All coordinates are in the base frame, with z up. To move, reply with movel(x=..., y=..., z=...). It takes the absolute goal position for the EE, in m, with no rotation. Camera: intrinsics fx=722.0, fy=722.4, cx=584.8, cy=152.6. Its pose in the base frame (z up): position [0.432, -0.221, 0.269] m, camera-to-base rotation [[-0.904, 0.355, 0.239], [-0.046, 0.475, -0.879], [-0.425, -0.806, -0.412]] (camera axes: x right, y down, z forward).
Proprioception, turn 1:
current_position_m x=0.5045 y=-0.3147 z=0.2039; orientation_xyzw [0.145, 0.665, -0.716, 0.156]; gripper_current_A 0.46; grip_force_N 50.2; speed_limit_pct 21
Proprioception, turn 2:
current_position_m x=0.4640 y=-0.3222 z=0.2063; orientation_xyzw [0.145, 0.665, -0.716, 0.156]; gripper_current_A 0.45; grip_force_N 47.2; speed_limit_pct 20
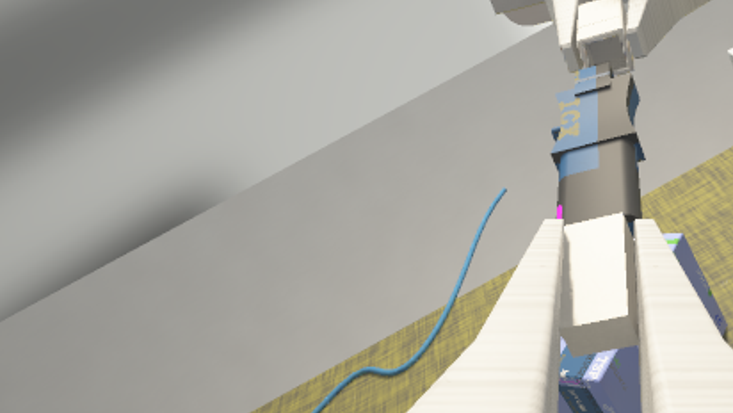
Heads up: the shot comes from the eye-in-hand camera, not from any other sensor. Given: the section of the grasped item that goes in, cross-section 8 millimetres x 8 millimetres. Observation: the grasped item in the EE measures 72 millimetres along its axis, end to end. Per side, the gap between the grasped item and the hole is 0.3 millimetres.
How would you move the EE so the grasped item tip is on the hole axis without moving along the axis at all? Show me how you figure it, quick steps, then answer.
Now at x=0.4640 y=-0.3222 z=0.2063
Move by x=-0.0021 y=0.0000 z=-0.0004
x: 0.4640 - 0.0021 = 0.4619
y: -0.3222 + 0.0000 = -0.3222
z: 0.2063 - 0.0004 = 0.2059
=> movel(x=0.4619, y=-0.3222, z=0.2059)

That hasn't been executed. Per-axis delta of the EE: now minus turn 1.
x=-0.0405 y=-0.0075 z=0.0024
